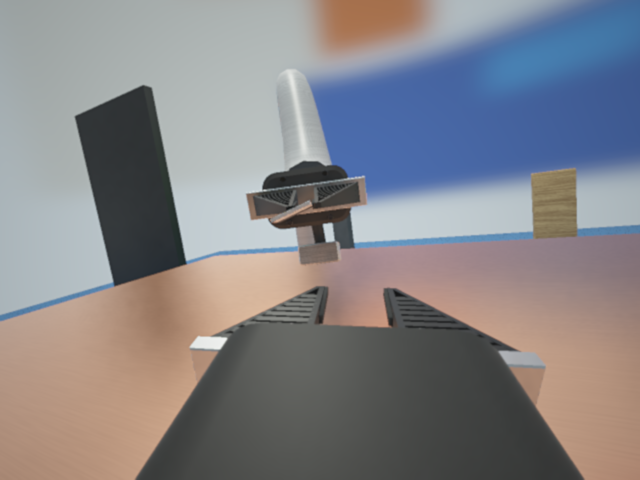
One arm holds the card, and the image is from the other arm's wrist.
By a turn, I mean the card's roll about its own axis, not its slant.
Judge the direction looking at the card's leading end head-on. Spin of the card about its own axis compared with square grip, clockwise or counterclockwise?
counterclockwise

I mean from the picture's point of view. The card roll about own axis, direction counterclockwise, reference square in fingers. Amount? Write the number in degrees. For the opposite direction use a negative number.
18

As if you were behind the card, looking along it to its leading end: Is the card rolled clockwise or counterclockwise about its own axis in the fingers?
clockwise

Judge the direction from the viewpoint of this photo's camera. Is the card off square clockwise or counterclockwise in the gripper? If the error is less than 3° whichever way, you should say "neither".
counterclockwise
